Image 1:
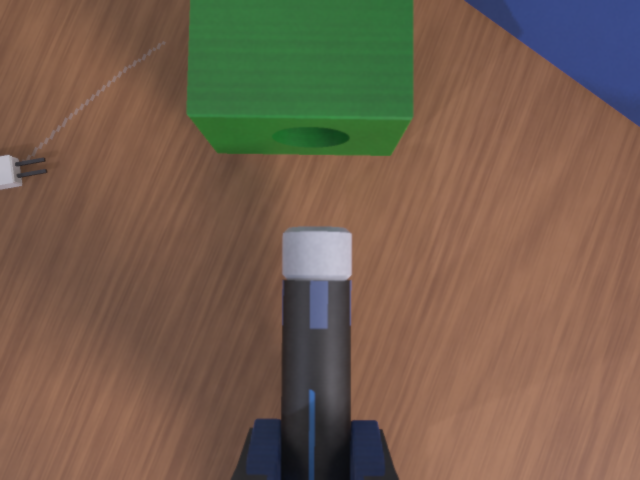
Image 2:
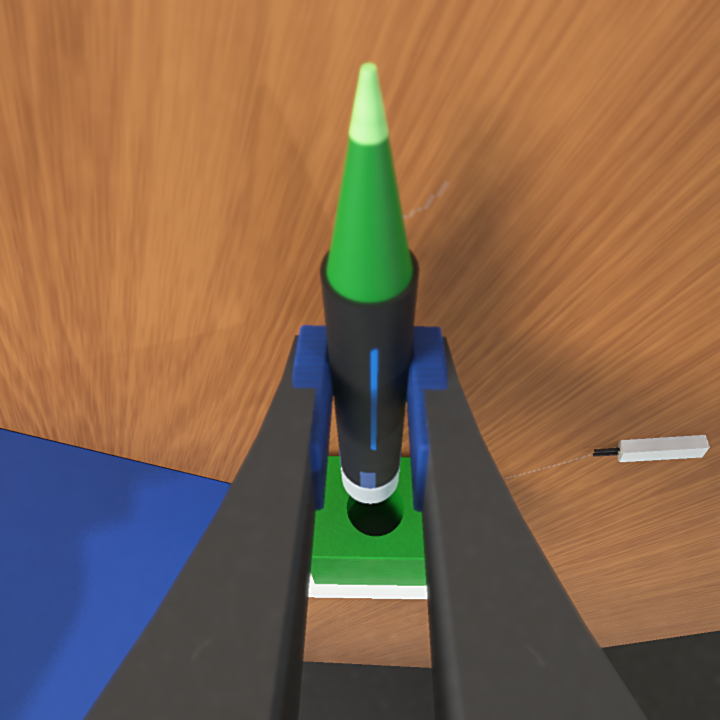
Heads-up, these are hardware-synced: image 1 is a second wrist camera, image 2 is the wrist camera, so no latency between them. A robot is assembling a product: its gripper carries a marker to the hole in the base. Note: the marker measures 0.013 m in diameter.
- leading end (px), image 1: [317, 228]
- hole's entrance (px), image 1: [310, 137]
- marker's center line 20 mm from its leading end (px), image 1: [316, 334]
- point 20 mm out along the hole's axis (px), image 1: [309, 243]
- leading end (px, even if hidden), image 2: [370, 477]
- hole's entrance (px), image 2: [375, 507]
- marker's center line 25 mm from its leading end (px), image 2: [370, 428]
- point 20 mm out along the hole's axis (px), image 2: [376, 479]
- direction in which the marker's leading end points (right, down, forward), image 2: [0.02, 0.56, 0.83]
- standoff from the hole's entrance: 17.1 mm
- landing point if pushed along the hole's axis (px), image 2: [370, 501]
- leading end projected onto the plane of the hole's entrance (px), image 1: [318, 140]
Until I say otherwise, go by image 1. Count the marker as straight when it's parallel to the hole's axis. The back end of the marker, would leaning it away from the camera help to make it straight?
No
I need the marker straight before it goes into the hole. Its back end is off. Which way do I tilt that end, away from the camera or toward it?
Toward the camera.
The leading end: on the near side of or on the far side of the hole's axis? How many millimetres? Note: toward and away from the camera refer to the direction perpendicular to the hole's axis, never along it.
1.5 mm to the far side
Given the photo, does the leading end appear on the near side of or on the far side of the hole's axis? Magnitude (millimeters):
1.5 mm to the far side
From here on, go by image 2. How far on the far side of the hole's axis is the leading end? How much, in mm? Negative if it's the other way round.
1.5
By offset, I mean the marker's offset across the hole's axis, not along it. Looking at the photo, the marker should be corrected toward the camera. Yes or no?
Yes
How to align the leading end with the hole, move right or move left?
right
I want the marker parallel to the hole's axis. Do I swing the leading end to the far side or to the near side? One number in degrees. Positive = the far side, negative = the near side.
2
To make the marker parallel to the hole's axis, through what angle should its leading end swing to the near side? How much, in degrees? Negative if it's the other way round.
-2
